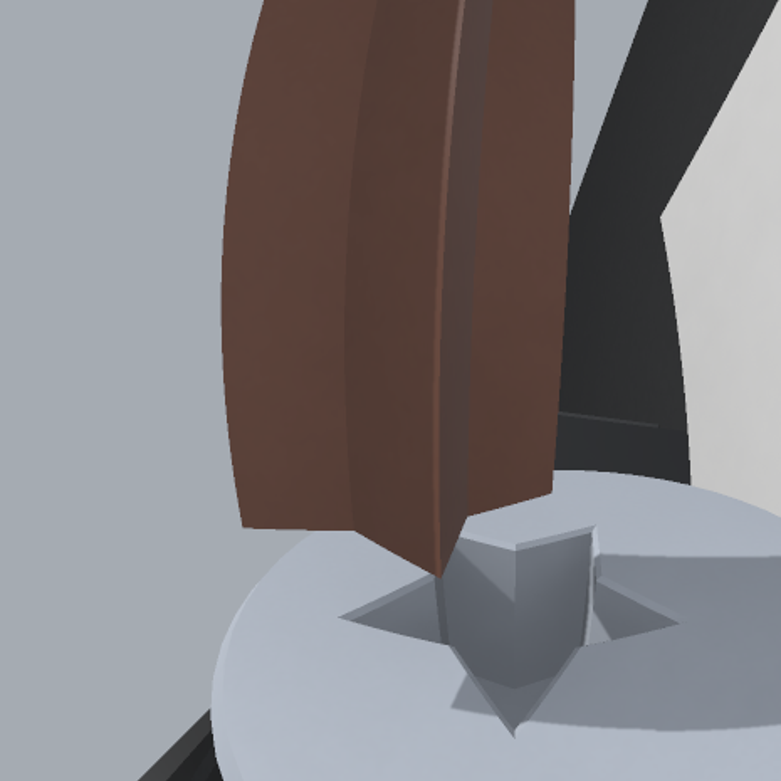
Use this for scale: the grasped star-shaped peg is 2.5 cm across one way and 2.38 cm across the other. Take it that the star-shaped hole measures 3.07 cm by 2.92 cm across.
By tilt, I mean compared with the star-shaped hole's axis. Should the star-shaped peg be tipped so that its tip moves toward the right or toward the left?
Its tip should move toward the right.
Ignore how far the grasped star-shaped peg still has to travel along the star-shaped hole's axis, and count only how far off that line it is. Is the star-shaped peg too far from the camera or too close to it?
Too close to the camera, by 1 mm.
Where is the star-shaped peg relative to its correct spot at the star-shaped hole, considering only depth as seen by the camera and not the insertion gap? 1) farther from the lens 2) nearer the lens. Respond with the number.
2
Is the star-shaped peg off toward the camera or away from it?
toward
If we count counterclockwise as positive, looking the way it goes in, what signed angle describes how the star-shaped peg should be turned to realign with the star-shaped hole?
-25°
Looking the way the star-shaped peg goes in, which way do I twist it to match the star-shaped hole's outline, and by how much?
Clockwise, 25°
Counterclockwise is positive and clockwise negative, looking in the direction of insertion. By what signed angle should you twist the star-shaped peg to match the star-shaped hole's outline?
-25°
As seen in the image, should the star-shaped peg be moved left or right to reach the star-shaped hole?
Right
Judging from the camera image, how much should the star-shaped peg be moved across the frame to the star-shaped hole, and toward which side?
10 mm toward the right
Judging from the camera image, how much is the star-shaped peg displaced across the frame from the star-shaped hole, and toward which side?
10 mm toward the left
